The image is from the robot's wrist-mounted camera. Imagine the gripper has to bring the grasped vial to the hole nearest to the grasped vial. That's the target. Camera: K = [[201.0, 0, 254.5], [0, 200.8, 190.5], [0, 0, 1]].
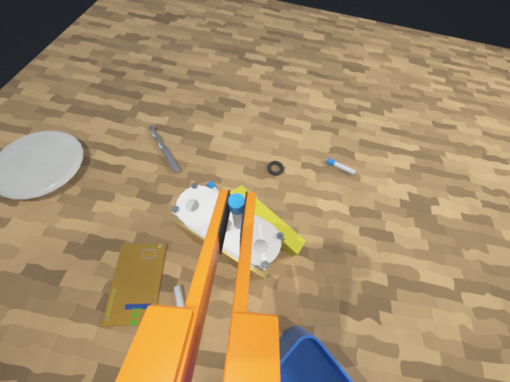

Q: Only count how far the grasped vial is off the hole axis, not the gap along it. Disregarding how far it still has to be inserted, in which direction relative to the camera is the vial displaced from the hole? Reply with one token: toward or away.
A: toward
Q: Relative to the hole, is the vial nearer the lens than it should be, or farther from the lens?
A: Nearer
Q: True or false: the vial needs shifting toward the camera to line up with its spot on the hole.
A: False
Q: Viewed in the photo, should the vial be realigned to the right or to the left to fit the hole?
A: Left
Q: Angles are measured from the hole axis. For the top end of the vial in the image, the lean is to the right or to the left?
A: left
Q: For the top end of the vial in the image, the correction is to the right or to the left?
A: right
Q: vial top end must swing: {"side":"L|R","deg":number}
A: {"side":"R","deg":2}
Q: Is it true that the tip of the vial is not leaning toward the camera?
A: No
